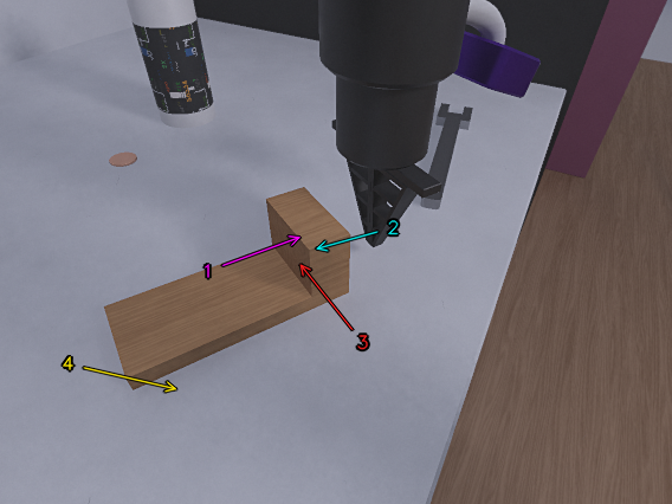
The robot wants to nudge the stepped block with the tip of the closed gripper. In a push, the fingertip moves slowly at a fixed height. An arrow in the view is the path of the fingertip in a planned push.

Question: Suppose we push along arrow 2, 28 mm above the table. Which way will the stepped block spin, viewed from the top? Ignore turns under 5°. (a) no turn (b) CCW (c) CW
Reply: a
